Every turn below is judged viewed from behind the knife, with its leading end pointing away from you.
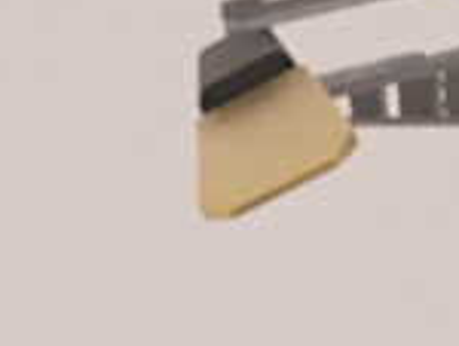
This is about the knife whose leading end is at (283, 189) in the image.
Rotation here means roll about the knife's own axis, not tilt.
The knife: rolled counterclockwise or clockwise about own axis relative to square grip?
clockwise
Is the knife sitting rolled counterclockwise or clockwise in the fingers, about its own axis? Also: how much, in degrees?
clockwise, 18°
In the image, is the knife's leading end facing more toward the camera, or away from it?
toward
